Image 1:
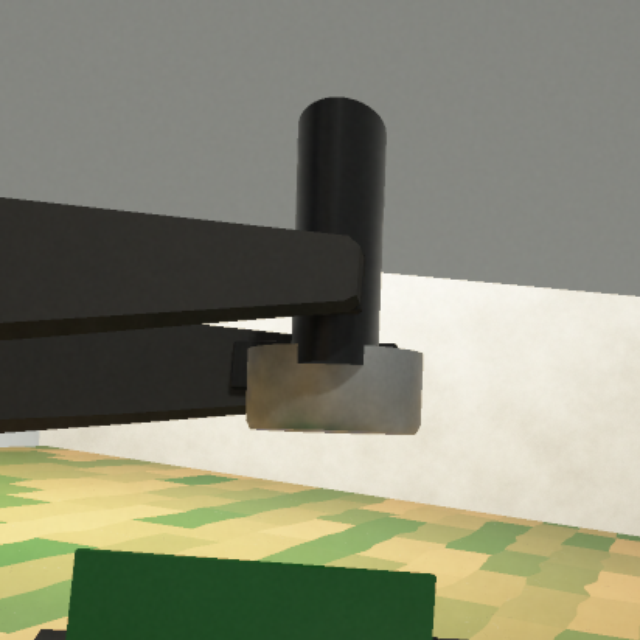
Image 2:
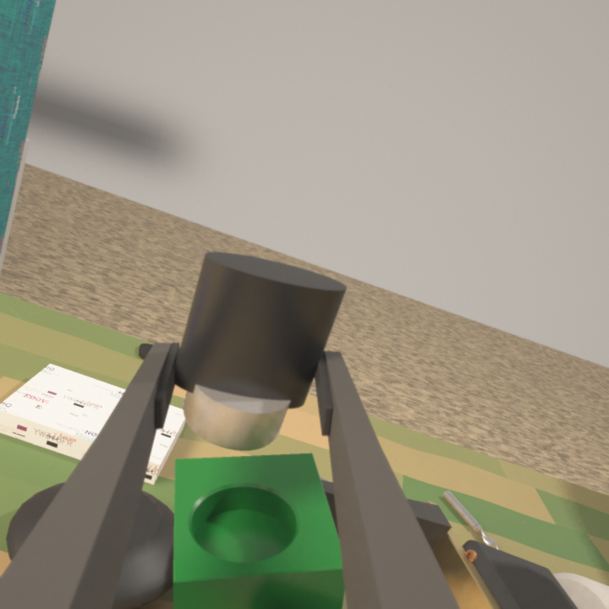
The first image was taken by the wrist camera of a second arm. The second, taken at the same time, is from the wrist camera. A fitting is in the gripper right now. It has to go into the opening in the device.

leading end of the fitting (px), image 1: (332, 431)
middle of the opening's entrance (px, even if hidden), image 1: (242, 579)
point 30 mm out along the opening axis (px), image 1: (258, 395)
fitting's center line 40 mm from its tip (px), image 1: (341, 181)
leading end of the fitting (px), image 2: (230, 419)
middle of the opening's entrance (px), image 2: (244, 519)
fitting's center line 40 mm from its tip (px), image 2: (270, 296)
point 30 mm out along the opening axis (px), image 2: (249, 432)
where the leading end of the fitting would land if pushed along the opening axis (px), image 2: (227, 491)
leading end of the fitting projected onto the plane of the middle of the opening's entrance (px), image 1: (320, 587)
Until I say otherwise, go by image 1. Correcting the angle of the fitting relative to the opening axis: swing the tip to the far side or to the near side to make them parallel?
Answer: near side
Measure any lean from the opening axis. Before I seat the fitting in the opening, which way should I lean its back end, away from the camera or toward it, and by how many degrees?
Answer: Away from the camera, by 12 degrees.
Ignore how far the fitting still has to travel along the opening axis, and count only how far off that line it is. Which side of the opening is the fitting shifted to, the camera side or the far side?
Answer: The far side, 2.8 mm.
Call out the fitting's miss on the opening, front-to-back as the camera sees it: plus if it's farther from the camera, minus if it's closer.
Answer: +2.8 mm
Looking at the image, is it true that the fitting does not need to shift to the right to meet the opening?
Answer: Yes
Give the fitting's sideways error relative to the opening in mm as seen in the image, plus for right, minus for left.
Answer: +12.6 mm
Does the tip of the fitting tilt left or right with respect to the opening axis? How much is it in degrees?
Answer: right, 3°
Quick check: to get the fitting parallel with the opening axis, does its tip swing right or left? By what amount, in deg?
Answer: left, 3°
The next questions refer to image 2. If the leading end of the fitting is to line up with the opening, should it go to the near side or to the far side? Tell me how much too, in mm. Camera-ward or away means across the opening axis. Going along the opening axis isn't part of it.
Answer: near side, 11.7 mm
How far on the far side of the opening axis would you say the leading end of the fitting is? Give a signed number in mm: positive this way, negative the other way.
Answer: +11.7
